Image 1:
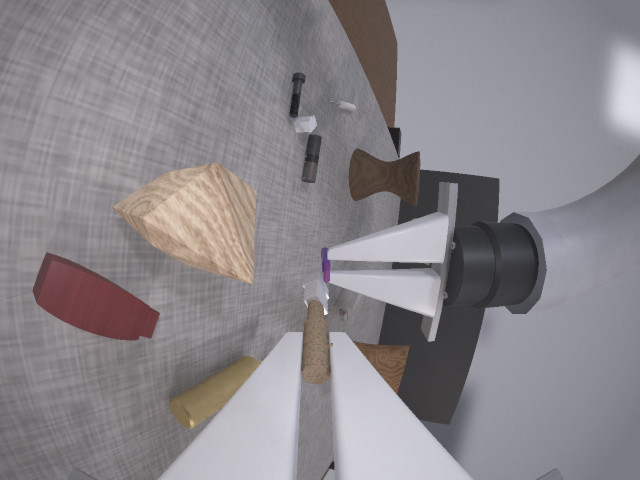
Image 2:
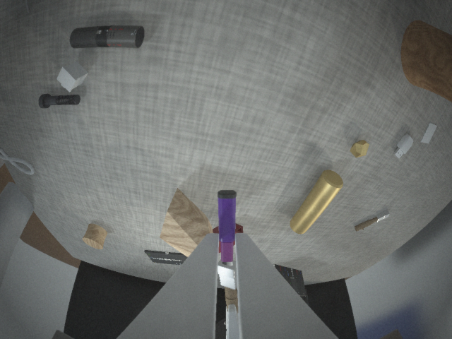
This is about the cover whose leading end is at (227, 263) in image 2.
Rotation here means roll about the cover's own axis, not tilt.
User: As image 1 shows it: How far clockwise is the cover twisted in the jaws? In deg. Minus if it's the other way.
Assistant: -26.6
